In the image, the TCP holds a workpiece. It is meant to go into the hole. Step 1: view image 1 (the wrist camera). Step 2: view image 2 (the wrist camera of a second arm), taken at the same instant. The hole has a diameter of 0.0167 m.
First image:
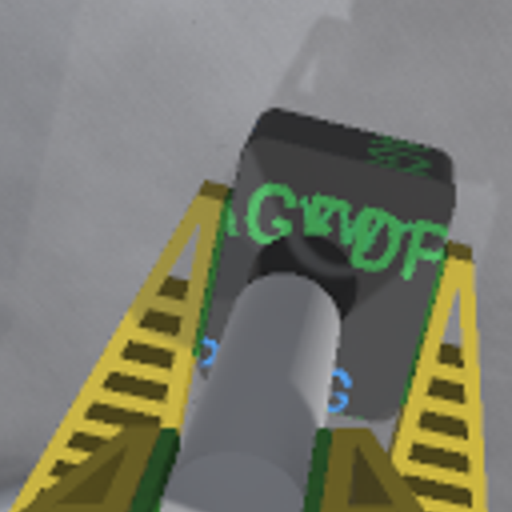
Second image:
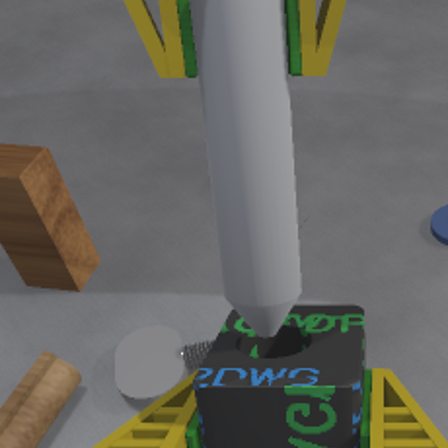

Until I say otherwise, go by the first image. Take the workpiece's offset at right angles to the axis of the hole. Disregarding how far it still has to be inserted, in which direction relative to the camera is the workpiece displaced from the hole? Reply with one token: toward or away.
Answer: away
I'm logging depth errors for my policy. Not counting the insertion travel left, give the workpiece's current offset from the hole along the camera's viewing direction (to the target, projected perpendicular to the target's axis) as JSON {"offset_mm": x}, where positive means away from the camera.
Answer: {"offset_mm": 1.9}
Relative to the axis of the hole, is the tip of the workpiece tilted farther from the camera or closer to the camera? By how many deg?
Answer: 0°
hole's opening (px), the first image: (303, 285)
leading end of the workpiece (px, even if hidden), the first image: (291, 301)
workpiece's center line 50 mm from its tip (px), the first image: (250, 456)
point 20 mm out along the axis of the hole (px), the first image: (290, 335)
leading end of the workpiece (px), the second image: (266, 333)
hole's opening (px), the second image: (274, 341)
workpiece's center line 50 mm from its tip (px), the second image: (244, 80)
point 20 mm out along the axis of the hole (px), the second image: (267, 252)
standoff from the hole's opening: 2.7 mm
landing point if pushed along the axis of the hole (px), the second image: (267, 344)
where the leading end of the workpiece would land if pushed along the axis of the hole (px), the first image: (293, 294)
